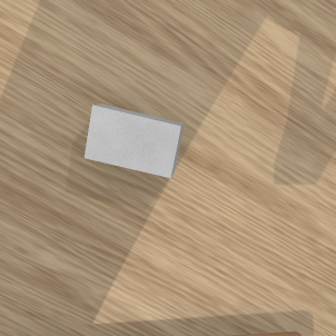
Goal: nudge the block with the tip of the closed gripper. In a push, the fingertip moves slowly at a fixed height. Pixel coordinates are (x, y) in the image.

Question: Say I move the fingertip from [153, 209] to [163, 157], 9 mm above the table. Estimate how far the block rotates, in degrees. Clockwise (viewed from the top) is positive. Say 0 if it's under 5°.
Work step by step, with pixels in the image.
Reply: In the image, it goes mostly up.
The center of mass is at [135, 140].
The push's line passes right of the center of mass.
Pushing up, right of the center of mass, turns it counterclockwise.
Answer: -24
